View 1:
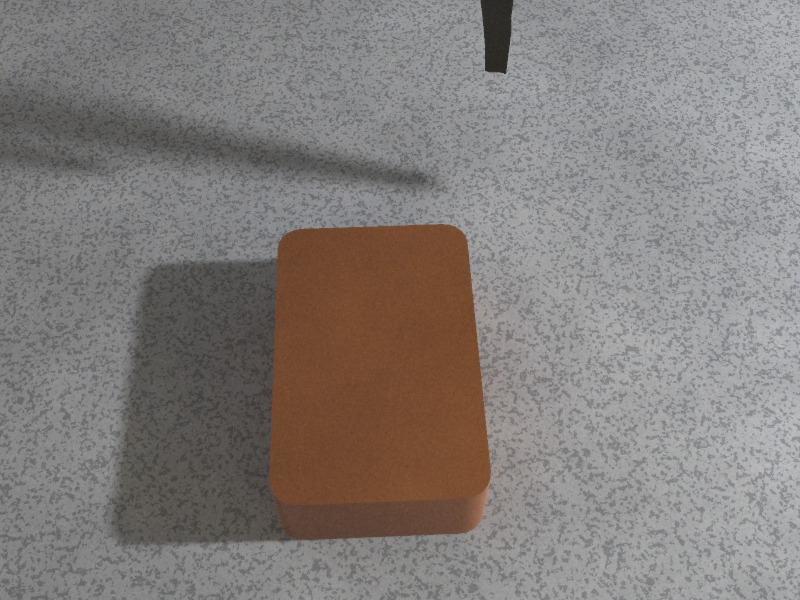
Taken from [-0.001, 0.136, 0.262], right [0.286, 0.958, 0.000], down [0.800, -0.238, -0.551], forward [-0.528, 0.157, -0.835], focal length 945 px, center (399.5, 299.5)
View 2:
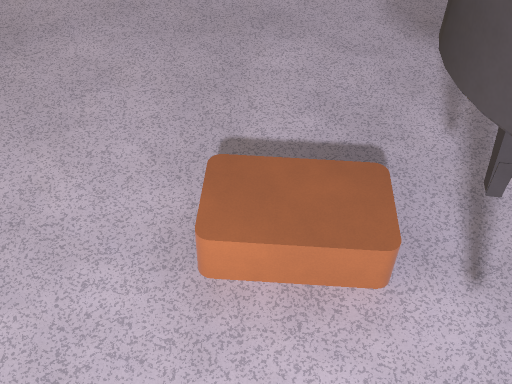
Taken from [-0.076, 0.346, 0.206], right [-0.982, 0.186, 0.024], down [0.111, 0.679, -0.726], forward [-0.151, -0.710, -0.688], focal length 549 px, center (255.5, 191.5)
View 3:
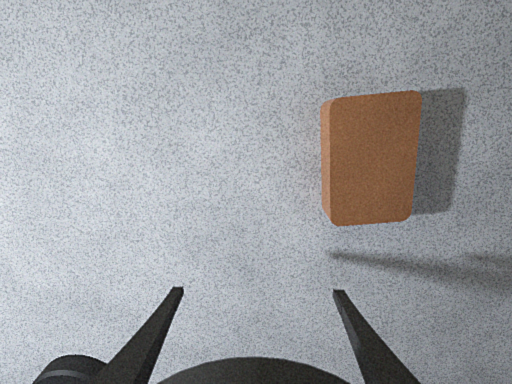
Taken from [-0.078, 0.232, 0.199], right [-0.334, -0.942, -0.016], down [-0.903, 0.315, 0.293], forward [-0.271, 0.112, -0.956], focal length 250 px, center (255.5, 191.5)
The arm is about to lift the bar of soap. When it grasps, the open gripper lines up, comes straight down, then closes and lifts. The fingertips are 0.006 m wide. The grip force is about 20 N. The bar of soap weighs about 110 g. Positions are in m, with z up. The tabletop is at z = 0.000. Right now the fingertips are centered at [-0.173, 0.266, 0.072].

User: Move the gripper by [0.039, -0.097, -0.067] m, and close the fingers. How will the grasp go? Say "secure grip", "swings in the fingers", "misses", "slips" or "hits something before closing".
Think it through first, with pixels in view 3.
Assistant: Open fingertips: [302, 158] and [418, 159]
Their height above the table: 0.004 m
Way in: clear.
The fingers overlap it by 0.022 m from their tips.
Width at the pads: 0.059 m
Once gripped, the pads press on it about 5° from head-on.
Weight: about 110 g
Center of mass: [365, 160], 0.002 m horizontally from the middle of where it's gripped
The pads can hold that.
Answer: secure grip

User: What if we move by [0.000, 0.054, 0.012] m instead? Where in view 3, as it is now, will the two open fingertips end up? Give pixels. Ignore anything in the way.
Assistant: [94, 328] and [248, 331]

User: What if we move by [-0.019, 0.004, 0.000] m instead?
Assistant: [190, 315] and [333, 318]

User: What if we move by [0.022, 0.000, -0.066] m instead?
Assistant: [196, 215] and [303, 217]

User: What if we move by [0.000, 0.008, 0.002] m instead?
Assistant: [171, 295] and [321, 298]

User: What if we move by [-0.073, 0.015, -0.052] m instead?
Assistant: [218, 320] and [320, 322]

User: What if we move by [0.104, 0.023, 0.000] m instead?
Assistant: [57, 138] and [235, 140]

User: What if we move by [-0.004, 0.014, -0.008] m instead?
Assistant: [170, 291] and [309, 294]

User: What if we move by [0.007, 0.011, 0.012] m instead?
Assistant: [154, 298] and [315, 301]
